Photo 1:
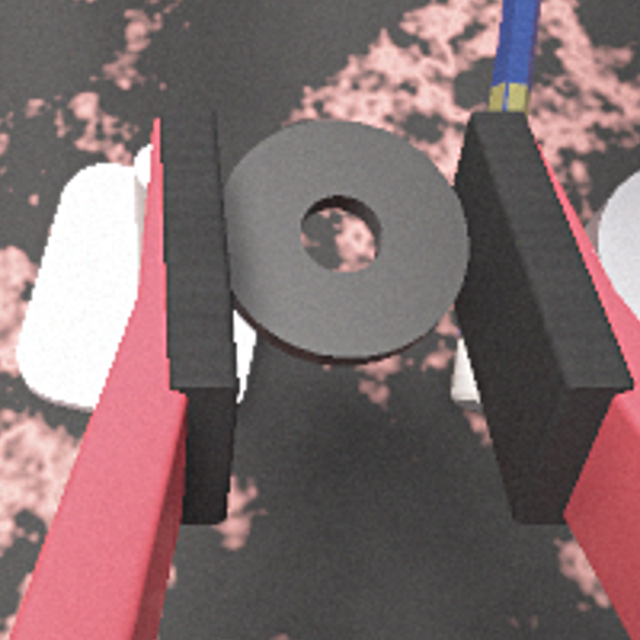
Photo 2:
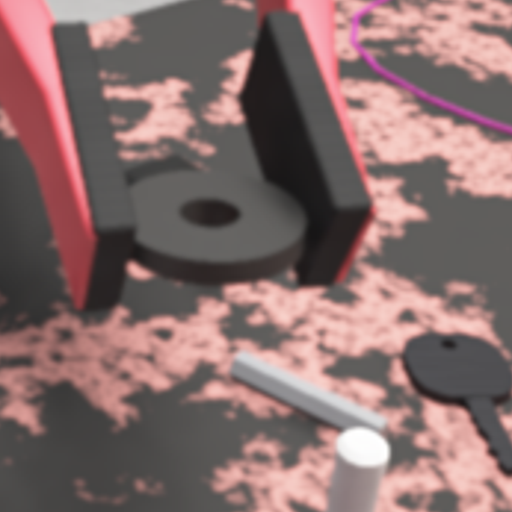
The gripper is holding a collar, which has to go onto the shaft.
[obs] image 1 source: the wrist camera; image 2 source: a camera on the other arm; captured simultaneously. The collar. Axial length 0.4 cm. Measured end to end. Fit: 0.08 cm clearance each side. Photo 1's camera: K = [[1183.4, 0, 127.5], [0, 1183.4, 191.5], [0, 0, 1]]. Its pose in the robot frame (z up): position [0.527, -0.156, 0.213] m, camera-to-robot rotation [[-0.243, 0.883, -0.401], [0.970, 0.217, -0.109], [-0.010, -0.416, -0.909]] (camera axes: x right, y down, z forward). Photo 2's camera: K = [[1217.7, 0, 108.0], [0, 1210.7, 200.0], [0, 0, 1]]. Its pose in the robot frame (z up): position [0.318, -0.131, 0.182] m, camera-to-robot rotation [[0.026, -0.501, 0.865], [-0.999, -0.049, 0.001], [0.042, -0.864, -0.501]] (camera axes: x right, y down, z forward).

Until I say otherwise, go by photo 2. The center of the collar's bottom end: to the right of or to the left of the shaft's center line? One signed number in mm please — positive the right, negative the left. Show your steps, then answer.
Lower end at (208, 237), shaft at (363, 441)
Gap along the axis ≈ 23.6 mm
Pushed straight on, it lands at (195, 363)
Its miss has a component of 177.1 px to the left
Scale that way ≈ 6.64 px/mm
Offset = 177.1 / 6.64 = 26.7 mm
So: -26.7

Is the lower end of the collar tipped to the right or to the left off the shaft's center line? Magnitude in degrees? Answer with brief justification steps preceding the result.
Lower end at (208, 237)
10 mm back along its center line: (212, 178)
If it were straight, that would be at (213, 179)
The difference has a component of 1.7 px to the left
At about 6.91 px/mm, that's 1.7 / 6.91 = 0.2 mm
Its back end leans asin(0.2 / 10) = 1° that way, so its lower end points to the right
So: 1° right

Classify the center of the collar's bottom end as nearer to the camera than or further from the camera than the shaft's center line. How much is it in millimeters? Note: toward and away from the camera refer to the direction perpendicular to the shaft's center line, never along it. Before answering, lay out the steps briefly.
Photo 2: lower end at (208, 237), shaft at (363, 441)
Photo 1: lower end at (335, 246), shaft at (161, 163)
Let g be the gap along the axis, d the offset away from photo 2's camera, and s the offset to the right in photo 2
s ≈ -26.7 mm
In photo 2 it looks 24.3 mm out along the axis: 0.77 g + 0.64 d + 0.06 s = 24.3
In photo 1 it looks -8.8 mm out along the axis: 0.44 g - 0.83 d + 0.34 s = -8.8
Solving: g = 23.5 mm, d = 12.1 mm
So: 12.1 mm further

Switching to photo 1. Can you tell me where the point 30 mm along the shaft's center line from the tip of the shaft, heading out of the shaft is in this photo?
(165, 51)

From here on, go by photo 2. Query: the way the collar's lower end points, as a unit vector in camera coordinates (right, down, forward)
[-0.02, 0.88, 0.47]

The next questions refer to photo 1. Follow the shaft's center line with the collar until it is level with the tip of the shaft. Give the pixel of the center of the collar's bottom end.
(308, 313)

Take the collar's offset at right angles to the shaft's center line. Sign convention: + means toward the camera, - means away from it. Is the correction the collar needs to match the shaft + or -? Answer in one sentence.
The correction is -.

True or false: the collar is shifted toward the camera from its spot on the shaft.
True
